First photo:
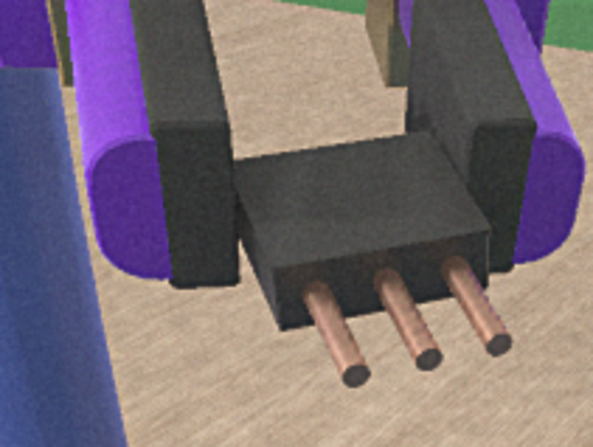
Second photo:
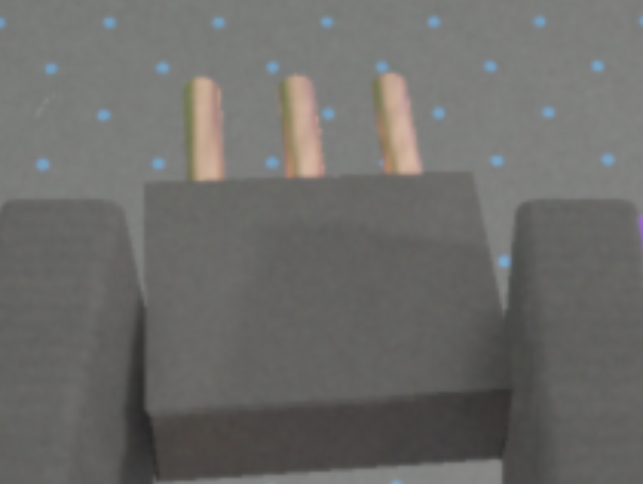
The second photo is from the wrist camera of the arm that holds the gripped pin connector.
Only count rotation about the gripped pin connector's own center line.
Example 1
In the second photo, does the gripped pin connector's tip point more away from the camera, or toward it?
Away
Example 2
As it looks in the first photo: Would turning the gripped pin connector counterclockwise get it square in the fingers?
No
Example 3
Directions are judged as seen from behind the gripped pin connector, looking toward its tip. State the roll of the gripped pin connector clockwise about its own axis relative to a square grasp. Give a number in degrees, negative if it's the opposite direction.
4.4
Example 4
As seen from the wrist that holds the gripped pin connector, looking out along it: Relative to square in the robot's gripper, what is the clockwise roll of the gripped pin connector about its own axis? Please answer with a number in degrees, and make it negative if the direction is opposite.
4.4
